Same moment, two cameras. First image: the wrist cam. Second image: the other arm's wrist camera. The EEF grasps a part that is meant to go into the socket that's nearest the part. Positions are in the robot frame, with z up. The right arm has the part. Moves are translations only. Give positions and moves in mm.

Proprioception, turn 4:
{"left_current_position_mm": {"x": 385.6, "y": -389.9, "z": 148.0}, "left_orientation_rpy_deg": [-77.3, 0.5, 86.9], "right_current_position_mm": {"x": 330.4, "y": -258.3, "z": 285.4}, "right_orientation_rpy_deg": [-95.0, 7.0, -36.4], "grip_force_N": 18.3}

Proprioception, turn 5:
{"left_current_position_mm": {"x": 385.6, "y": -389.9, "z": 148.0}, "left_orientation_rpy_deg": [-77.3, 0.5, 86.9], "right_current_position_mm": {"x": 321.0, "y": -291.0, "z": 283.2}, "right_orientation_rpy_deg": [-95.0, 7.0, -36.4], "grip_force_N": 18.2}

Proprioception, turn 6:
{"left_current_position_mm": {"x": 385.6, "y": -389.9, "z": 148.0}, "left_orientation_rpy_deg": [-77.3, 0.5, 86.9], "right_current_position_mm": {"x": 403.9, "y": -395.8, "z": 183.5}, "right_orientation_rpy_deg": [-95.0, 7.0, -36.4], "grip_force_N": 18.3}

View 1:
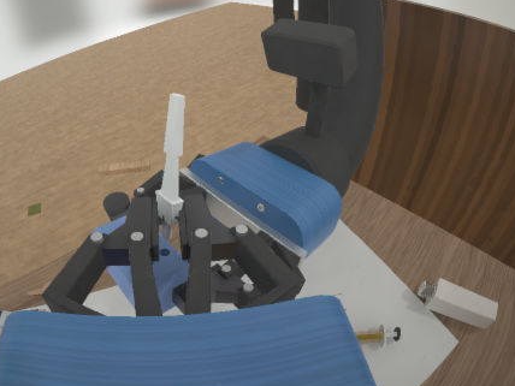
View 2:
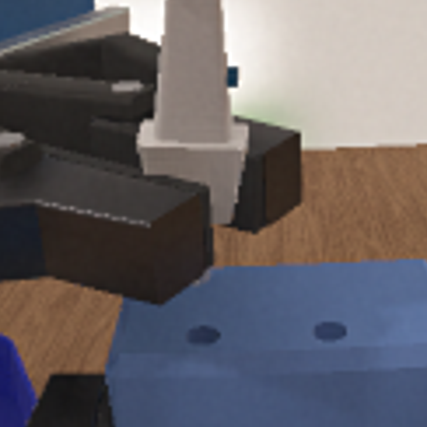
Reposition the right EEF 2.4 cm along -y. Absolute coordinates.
{"x": 403.9, "y": -419.8, "z": 183.5}
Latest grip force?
18.3 N
